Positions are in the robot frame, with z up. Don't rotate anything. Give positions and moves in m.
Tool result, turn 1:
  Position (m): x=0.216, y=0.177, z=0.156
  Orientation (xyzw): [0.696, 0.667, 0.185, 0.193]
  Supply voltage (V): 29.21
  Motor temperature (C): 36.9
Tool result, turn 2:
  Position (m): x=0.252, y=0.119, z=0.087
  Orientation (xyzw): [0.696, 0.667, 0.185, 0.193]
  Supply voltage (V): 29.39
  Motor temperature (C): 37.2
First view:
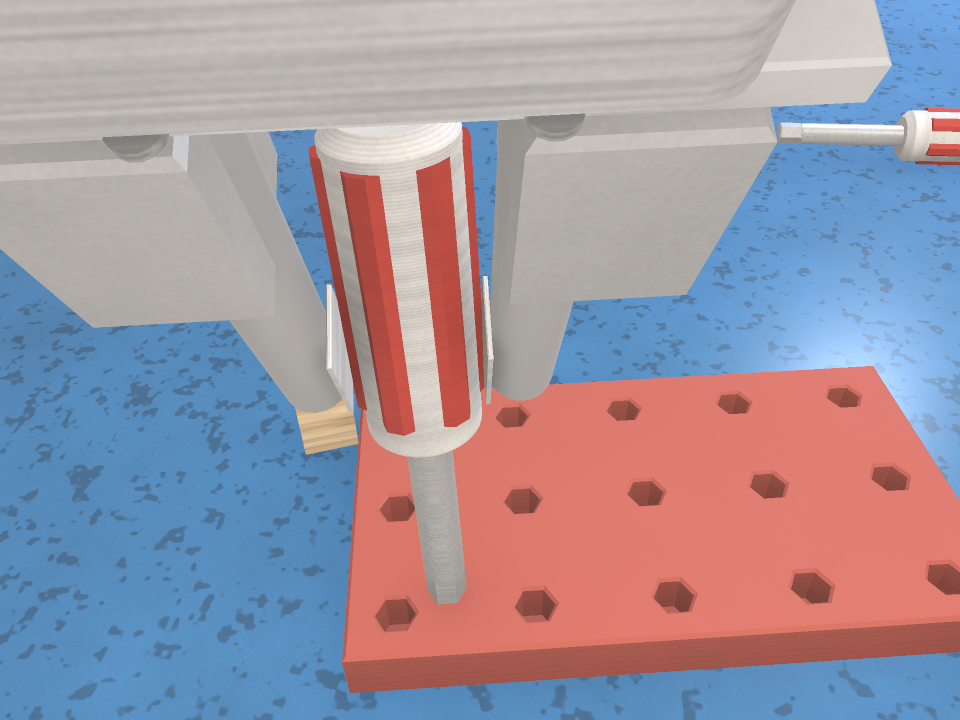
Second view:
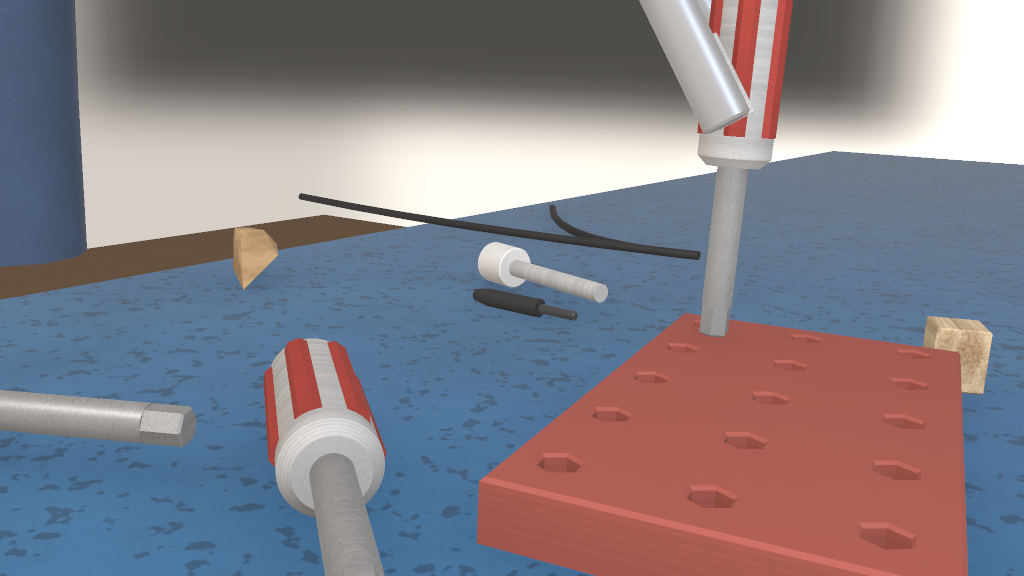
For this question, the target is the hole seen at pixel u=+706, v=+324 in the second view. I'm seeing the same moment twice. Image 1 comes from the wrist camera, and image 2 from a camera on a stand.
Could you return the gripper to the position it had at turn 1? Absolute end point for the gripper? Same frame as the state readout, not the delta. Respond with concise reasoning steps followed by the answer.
Now at x=0.252, y=0.119, z=0.087
Move by x=-0.036, y=0.058, z=0.069
x: 0.252 - 0.036 = 0.216
y: 0.119 + 0.058 = 0.177
z: 0.087 + 0.069 = 0.156
Answer: x=0.216, y=0.177, z=0.156

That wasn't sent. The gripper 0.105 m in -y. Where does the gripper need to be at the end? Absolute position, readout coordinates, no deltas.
x=0.252, y=0.014, z=0.087
